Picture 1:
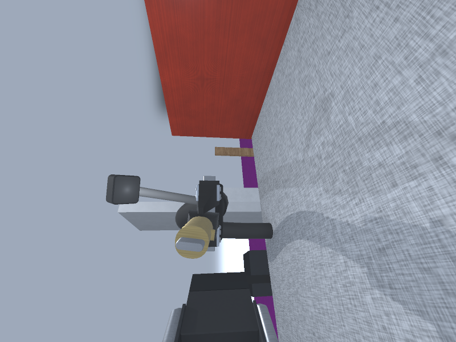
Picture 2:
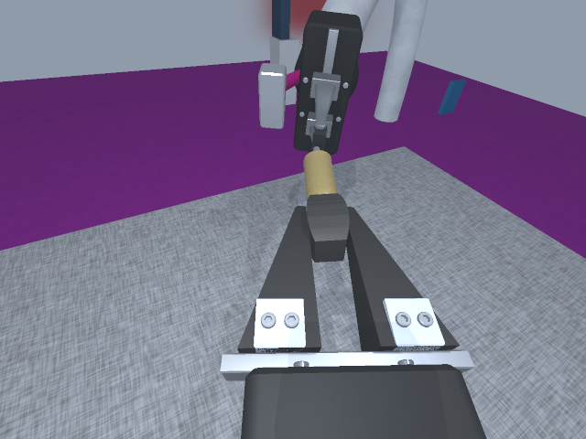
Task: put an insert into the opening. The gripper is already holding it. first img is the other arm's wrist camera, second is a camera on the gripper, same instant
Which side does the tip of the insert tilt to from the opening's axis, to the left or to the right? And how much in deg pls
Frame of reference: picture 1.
4° left
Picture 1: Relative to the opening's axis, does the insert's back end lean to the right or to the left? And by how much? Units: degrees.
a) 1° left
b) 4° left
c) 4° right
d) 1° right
c
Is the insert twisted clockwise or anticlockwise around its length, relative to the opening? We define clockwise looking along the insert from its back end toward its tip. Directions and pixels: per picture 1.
Anticlockwise
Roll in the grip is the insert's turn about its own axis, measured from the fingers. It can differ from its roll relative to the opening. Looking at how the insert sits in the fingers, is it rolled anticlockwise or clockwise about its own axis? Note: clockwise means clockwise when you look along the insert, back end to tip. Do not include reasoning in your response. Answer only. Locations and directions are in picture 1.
Anticlockwise
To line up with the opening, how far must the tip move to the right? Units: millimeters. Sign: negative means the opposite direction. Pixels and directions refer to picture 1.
+15
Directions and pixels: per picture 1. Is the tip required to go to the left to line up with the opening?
No
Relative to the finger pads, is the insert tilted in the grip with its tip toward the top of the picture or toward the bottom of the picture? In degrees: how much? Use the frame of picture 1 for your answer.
0°
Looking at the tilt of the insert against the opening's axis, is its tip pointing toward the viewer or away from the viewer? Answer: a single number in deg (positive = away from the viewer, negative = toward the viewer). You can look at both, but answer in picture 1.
-9
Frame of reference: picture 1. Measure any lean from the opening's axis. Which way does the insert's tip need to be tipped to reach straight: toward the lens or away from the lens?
Away from the lens, by 9°.
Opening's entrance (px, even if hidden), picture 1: [219, 284]
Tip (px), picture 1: [189, 246]
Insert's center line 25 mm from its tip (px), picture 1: [196, 234]
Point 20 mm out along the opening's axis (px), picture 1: [218, 256]
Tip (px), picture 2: [316, 155]
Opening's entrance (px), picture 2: [317, 151]
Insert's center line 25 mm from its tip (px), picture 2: [319, 181]
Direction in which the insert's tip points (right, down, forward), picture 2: [-0.03, -0.76, 0.65]
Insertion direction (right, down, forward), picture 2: [0.13, -0.72, 0.68]
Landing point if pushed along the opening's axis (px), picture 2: [319, 133]
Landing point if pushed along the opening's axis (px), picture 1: [177, 283]
